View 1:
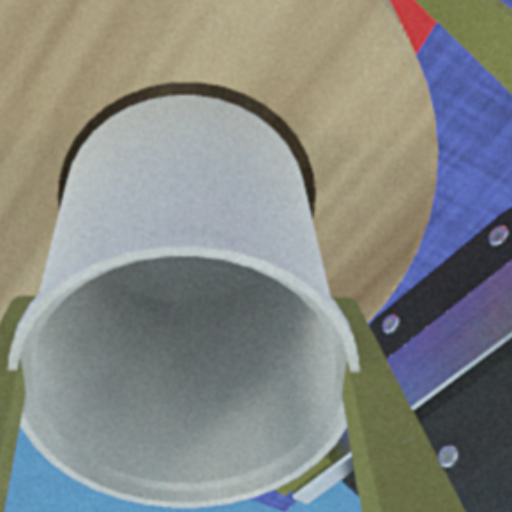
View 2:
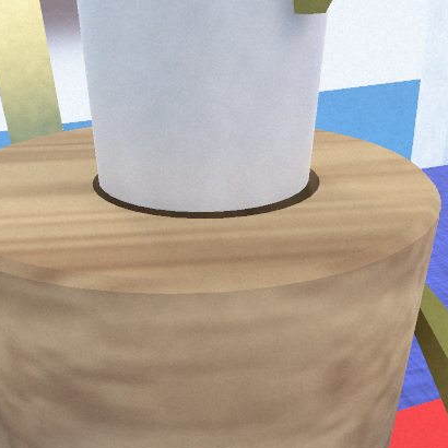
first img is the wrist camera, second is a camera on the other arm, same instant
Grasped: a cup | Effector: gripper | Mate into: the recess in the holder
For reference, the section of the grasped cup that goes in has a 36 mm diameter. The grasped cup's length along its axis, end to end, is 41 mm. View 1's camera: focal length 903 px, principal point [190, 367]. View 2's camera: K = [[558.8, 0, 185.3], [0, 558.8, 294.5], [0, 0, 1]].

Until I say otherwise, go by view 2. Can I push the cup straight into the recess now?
Yes. It's lined up and straight, so guide it straight in.

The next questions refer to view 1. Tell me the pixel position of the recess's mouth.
[186, 205]

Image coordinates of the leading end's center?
[185, 208]

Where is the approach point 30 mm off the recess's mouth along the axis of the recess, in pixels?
[186, 329]

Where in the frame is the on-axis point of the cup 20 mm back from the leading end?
[184, 286]

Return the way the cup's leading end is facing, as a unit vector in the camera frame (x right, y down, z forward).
[0.00, -0.66, 0.75]

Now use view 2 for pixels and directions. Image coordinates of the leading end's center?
[203, 174]

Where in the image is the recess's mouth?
[205, 177]

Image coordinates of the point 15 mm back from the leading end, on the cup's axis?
[202, 83]

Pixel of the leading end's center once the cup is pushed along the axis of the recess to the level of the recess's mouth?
[203, 177]

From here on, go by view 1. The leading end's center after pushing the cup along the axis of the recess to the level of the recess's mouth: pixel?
[185, 207]
